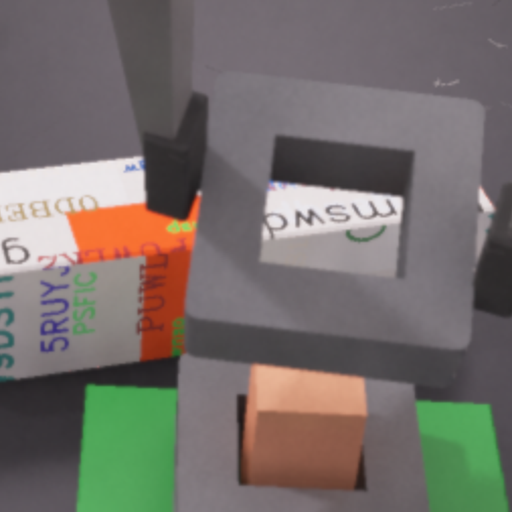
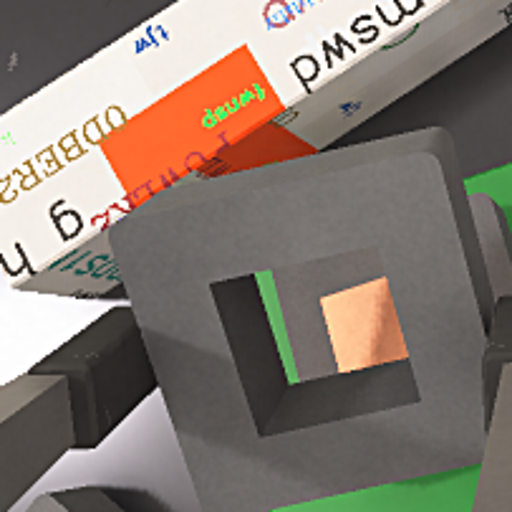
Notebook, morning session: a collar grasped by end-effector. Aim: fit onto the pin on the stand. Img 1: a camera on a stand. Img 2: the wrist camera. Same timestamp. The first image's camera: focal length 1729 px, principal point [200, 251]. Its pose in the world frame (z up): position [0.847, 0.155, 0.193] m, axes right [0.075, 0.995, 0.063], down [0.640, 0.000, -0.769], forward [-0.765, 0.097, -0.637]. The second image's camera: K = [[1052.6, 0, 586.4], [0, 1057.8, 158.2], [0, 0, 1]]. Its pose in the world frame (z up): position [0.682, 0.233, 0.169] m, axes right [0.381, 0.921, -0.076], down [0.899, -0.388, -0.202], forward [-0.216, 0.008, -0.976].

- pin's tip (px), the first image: [309, 374]
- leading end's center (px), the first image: [329, 250]
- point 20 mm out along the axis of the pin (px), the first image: [324, 273]
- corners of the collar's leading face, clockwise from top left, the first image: [214, 119], [468, 149], [453, 390], [181, 356]
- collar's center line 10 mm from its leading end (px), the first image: [335, 219]
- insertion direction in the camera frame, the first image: [-0.06, 0.77, 0.64]
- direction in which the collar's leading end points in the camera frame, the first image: [-0.02, 0.42, 0.91]
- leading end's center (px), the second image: [341, 298]
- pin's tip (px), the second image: [386, 334]
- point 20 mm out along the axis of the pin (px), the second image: [345, 328]
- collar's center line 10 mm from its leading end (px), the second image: [325, 328]
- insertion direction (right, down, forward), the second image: [0.08, 0.20, 0.98]
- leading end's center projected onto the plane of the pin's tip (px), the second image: [385, 309]
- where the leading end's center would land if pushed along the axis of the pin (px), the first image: [314, 358]

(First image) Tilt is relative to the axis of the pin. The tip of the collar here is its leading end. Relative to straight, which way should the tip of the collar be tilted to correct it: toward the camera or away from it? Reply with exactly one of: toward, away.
toward

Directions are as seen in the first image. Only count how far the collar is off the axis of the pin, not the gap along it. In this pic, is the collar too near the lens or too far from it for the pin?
Too far

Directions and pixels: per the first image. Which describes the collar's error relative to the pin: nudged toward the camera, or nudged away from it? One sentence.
It's nudged away from the camera.

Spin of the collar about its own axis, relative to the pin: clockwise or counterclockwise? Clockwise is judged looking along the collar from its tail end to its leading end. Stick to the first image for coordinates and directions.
clockwise

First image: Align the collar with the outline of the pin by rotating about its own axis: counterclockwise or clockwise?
counterclockwise

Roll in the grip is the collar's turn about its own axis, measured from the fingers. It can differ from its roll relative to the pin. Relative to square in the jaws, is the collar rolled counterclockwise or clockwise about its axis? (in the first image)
counterclockwise

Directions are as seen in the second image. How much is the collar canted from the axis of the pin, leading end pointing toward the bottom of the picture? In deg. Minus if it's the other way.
-23
